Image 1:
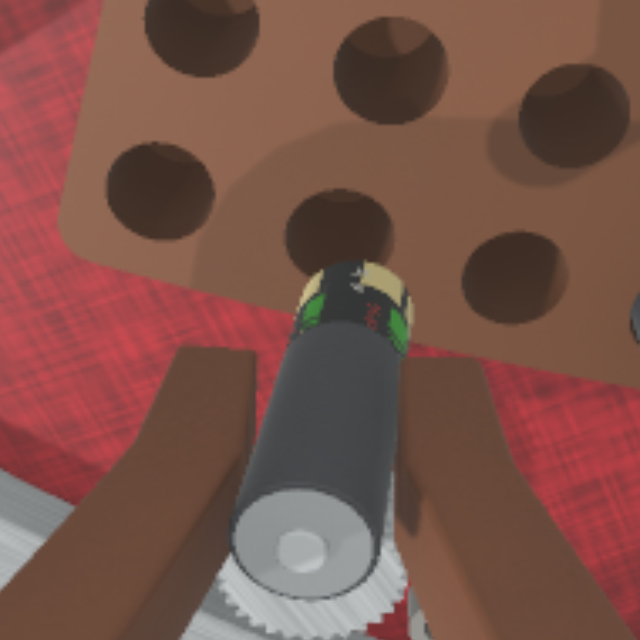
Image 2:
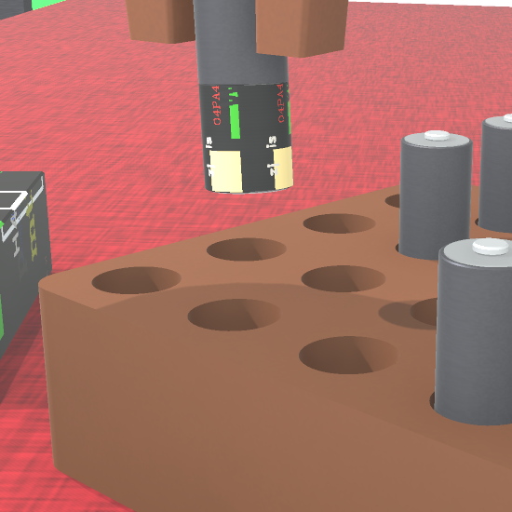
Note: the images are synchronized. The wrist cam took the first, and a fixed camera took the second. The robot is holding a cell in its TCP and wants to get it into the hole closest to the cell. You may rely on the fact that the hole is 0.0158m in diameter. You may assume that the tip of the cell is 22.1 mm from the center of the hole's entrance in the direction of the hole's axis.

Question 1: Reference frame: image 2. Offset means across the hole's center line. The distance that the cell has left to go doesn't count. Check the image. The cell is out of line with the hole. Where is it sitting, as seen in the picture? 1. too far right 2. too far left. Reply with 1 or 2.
1

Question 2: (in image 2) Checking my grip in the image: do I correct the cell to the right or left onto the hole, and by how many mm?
Left, 2.9 mm

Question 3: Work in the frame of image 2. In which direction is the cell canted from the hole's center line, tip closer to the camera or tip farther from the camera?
closer

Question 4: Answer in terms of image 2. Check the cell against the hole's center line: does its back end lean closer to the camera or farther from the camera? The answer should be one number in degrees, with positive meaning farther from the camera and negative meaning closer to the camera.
6

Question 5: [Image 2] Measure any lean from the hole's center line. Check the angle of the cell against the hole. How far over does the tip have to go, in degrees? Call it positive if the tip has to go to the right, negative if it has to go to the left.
-2°

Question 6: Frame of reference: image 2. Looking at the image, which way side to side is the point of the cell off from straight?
Right
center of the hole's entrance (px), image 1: (339, 238)
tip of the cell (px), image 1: (356, 309)
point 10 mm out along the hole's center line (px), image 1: (338, 272)
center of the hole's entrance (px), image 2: (235, 314)
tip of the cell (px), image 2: (249, 188)
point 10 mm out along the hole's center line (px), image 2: (233, 258)
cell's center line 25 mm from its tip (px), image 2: (241, 32)
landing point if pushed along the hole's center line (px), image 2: (252, 314)
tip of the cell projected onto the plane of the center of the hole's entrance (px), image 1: (358, 229)
